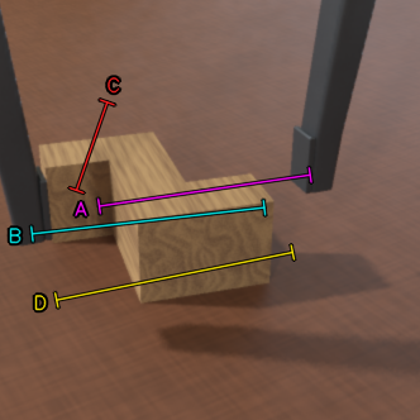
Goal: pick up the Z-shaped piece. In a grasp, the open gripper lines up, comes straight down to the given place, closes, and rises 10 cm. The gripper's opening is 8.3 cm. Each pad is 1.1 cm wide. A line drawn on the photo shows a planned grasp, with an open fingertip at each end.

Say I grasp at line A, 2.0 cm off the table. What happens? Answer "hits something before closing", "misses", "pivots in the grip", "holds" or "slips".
holds
